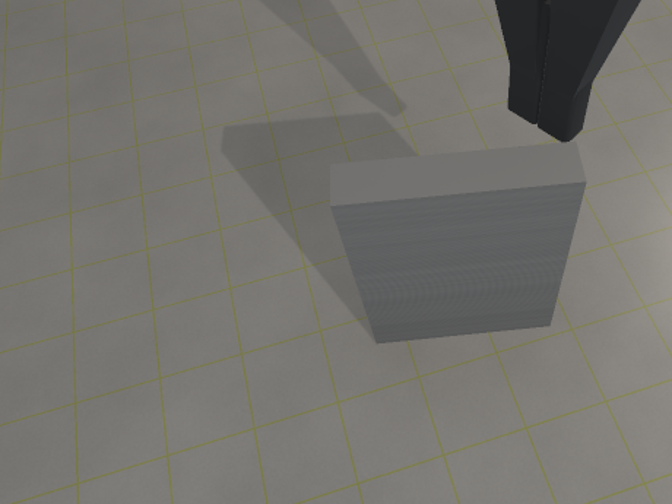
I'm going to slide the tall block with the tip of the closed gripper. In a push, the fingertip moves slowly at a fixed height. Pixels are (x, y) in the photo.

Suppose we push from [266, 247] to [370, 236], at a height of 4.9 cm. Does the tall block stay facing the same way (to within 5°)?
Yes.
